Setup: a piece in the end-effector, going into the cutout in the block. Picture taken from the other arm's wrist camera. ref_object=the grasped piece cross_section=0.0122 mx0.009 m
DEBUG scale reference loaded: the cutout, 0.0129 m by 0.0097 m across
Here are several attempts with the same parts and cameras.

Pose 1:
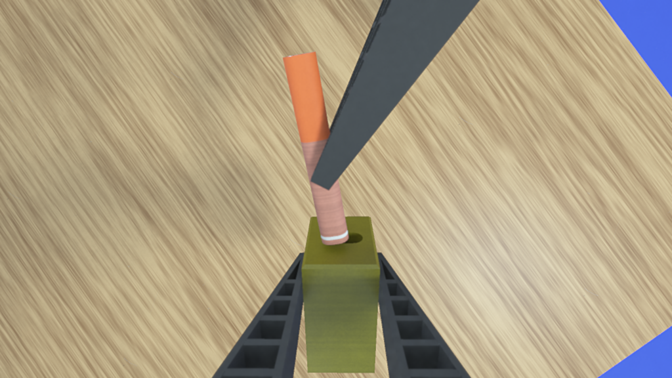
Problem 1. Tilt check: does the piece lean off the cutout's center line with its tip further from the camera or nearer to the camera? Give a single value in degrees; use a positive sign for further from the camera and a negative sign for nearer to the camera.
0.9
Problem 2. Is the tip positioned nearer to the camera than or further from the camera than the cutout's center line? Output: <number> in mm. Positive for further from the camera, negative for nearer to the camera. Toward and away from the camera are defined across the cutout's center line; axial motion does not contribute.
-5.5
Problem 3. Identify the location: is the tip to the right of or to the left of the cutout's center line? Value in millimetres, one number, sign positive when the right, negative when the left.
-6.4
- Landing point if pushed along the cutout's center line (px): (335, 244)

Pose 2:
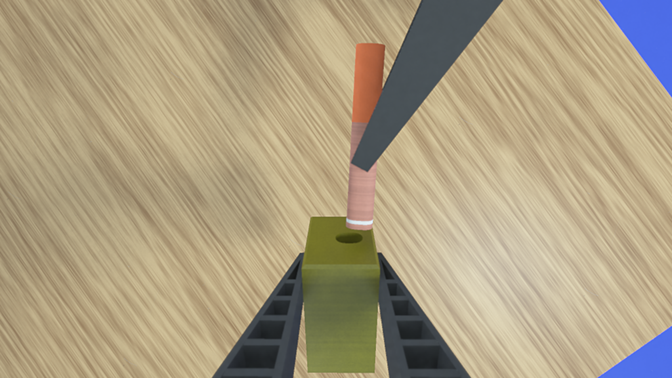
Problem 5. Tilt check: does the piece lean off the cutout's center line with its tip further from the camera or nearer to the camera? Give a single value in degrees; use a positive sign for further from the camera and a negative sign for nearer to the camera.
-11.2
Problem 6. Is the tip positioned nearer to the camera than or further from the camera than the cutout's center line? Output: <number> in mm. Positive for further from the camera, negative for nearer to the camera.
-0.1
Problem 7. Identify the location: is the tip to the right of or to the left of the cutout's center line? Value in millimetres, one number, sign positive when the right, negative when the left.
4.6
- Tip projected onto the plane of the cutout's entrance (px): (358, 238)
